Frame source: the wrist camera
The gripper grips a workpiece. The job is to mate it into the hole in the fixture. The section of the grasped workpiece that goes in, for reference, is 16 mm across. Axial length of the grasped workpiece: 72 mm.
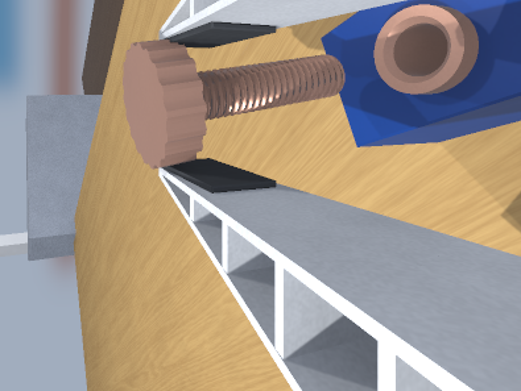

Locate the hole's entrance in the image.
[414, 49]
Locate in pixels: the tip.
[328, 75]
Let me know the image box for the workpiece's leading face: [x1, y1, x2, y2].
[312, 55, 344, 95]
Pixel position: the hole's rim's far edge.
[389, 50]
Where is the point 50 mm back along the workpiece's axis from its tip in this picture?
[206, 95]
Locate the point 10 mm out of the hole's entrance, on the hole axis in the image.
[389, 48]
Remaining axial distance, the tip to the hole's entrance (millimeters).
8 mm
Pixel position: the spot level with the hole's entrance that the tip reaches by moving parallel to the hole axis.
[344, 75]
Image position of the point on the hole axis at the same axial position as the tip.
[395, 48]
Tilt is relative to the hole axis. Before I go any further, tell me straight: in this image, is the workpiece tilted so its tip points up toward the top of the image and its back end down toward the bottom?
Yes
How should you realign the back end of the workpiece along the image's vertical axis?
Tilt it up
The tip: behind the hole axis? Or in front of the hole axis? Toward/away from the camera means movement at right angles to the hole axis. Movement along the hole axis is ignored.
behind
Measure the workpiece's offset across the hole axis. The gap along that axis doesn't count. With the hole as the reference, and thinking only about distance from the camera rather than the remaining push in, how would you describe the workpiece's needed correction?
Closer to the camera
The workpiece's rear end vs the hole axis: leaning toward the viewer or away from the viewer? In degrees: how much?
toward, 1 degree
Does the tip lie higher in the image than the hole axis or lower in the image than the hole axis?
lower
